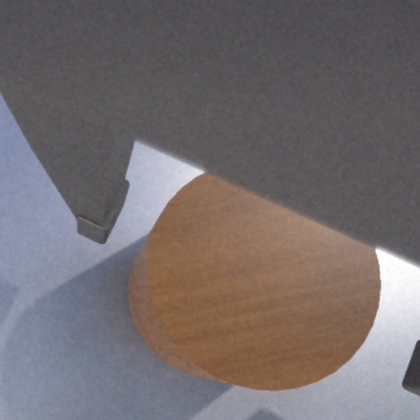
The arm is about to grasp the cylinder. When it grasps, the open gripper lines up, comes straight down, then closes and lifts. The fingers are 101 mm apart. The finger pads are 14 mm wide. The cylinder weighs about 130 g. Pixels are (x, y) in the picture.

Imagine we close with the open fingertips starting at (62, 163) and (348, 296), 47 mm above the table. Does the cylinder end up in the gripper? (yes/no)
no
